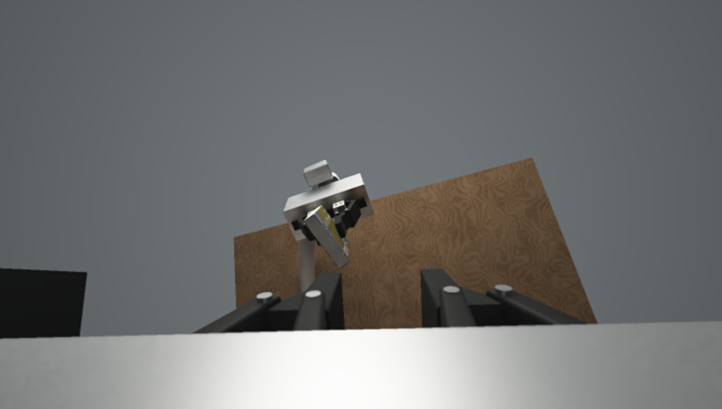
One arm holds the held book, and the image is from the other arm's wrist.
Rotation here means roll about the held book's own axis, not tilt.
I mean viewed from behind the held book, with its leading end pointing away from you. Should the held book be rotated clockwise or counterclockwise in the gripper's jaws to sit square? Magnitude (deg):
counterclockwise, 17 degrees
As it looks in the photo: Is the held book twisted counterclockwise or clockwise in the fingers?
counterclockwise
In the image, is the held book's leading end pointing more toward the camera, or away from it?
toward
